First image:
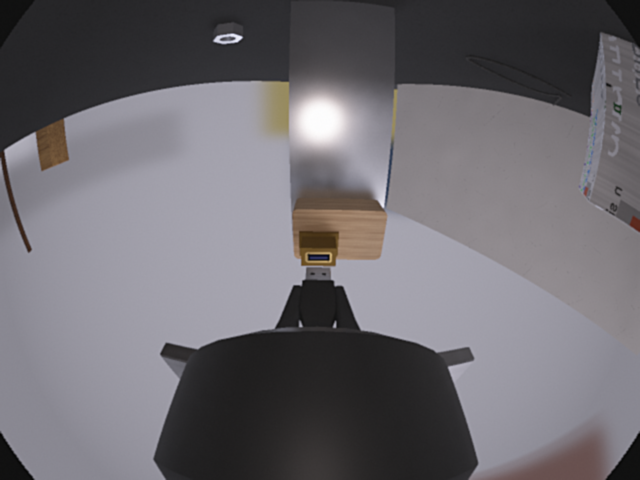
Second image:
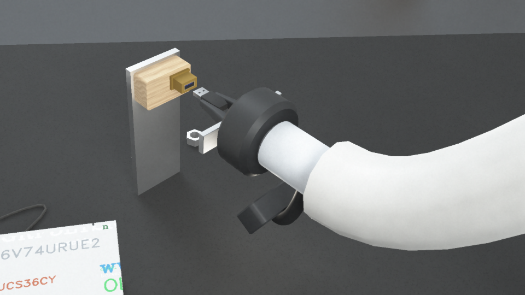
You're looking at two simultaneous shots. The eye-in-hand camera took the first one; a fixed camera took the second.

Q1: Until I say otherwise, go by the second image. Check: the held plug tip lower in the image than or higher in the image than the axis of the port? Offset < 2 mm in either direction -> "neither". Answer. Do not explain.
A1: neither
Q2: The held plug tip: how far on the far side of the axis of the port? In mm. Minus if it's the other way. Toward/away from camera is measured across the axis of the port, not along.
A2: 0.0
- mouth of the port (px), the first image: (318, 257)
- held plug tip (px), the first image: (318, 270)
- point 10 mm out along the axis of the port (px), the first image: (318, 268)
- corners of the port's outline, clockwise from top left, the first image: (307, 253), (330, 253), (329, 261), (307, 260)
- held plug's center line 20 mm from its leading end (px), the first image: (318, 298)
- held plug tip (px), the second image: (197, 90)
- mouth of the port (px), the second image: (189, 85)
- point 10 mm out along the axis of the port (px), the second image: (196, 90)
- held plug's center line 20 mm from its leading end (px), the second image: (211, 100)
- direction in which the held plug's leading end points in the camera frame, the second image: [-0.72, -0.50, 0.48]
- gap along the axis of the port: 11.7 mm
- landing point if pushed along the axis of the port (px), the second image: (189, 85)
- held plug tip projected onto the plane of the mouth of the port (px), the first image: (318, 257)
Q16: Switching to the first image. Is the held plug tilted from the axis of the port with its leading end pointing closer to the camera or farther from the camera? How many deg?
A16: 0°
